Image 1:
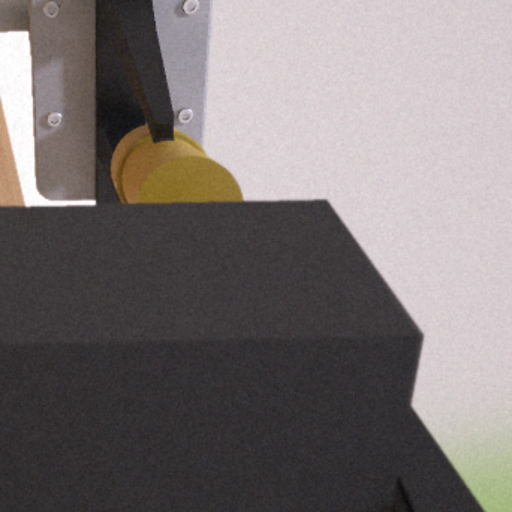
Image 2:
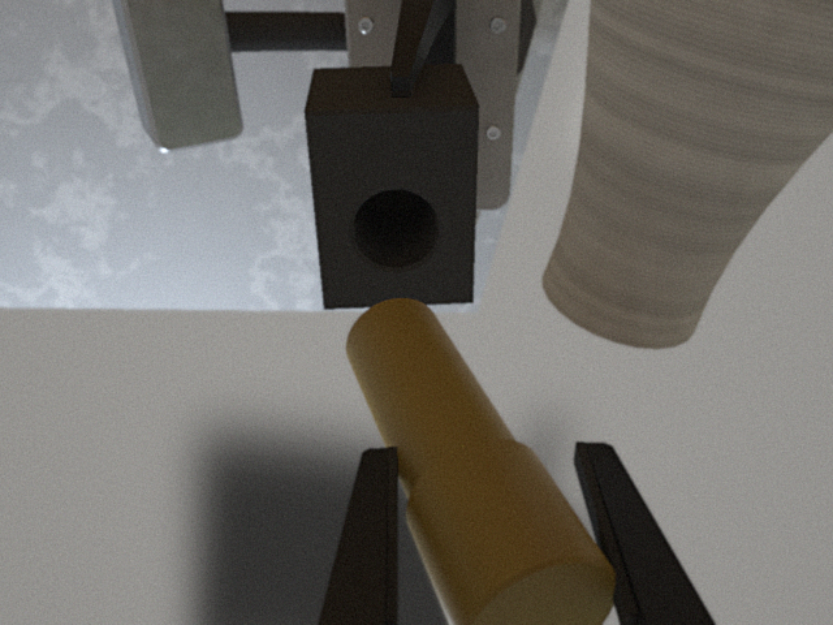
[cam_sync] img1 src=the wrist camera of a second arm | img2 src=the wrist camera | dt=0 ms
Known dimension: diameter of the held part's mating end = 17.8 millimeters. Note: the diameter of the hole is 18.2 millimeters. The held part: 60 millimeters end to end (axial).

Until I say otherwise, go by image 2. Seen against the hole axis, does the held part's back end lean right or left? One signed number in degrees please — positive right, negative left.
+15
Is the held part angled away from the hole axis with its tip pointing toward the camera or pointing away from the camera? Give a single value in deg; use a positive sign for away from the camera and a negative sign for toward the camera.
-1
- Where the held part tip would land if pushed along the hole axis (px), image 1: [222, 302]
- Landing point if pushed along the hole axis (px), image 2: [389, 261]
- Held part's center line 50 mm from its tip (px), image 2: [507, 554]
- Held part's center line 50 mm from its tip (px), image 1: [159, 172]
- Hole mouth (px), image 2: [396, 231]
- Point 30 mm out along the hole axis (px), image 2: [402, 307]
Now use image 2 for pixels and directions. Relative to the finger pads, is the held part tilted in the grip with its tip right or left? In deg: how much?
Left, 17°
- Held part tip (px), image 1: [190, 209]
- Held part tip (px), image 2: [393, 340]
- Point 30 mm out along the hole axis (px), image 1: [146, 219]
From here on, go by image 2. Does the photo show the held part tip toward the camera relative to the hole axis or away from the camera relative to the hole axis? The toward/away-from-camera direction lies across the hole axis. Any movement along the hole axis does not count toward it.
Away
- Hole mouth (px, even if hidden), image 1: [168, 314]
